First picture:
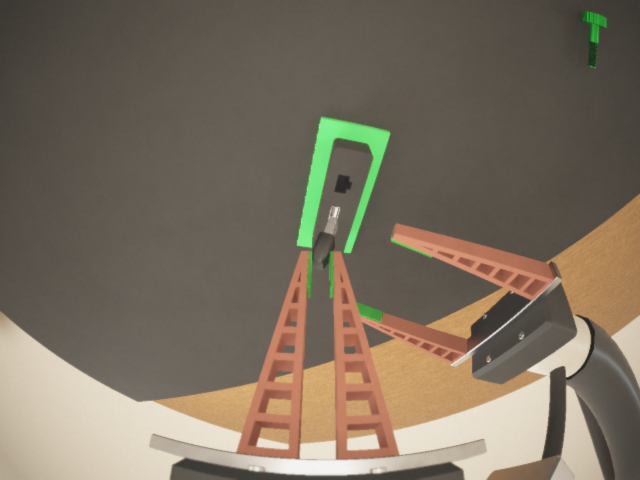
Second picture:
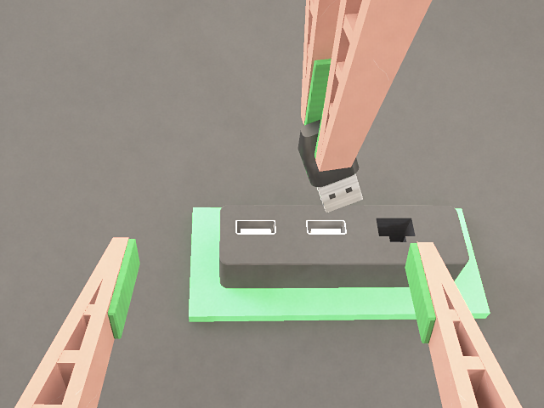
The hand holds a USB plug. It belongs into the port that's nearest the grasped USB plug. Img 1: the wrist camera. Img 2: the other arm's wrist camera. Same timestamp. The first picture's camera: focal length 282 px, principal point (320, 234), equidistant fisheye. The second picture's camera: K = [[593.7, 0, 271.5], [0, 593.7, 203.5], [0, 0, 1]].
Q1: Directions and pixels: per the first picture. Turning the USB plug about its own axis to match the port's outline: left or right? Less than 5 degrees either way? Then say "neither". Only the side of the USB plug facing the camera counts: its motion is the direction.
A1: Right

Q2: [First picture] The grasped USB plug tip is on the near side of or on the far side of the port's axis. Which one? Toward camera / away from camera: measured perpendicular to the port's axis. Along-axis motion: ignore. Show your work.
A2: The first picture: leading end at (333, 222), port at (333, 215)
The second picture: leading end at (342, 202), port at (326, 227)
Let g be the gap along the axis, d the offset away from the first picture's camera, and s the offset to the right in the first picture
s ≈ -0.2 mm
In the first picture it looks 4.3 mm out along the axis: 0.58 g + 0.81 d = 4.3
In the second picture it looks 8.7 mm out along the axis: 0.56 g - 0.44 d - 0.7 s = 8.7
Solving: g = 12.5 mm, d = -3.6 mm
So: Near side

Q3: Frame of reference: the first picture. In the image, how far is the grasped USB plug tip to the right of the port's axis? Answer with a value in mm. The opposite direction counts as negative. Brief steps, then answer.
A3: Leading end at (333, 222), port at (333, 215)
Gap along the axis ≈ 12.5 mm
Pushed straight in, it lands at (333, 210)
Its miss has a component of 0.2 px left
Scale that way ≈ 1.59 px/mm
Offset = 0.2 / 1.59 = 0.1 mm
So: -0.1

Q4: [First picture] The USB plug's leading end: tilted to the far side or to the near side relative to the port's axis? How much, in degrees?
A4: 18 degrees to the near side

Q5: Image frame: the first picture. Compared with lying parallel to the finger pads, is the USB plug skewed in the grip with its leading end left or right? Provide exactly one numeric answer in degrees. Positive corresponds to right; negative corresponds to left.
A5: 18

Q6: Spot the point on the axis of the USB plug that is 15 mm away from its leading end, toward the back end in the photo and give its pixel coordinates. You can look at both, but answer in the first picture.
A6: (325, 243)

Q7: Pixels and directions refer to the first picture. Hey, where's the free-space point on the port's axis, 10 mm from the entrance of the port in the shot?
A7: (334, 225)

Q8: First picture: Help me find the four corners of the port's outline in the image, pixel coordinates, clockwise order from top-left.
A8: (332, 206), (339, 208), (335, 223), (328, 222)

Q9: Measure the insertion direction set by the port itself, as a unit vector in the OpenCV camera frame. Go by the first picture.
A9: [0.01, -0.63, 0.77]

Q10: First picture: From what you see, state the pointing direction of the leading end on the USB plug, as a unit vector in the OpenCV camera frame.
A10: [0.32, -0.80, 0.50]

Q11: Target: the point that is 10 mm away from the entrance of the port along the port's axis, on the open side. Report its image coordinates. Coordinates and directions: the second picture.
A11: (330, 209)

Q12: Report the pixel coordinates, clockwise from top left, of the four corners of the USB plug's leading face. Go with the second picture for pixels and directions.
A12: (322, 204), (359, 191), (363, 199), (326, 213)

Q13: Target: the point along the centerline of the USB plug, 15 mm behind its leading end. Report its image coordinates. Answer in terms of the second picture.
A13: (331, 165)

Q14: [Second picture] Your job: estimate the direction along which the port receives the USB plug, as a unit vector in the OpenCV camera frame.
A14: [-0.07, 0.57, 0.82]

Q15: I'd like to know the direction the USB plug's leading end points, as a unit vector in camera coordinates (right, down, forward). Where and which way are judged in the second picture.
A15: [0.31, 0.72, 0.62]

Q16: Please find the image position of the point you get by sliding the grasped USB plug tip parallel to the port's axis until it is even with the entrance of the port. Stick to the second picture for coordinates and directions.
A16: (336, 224)
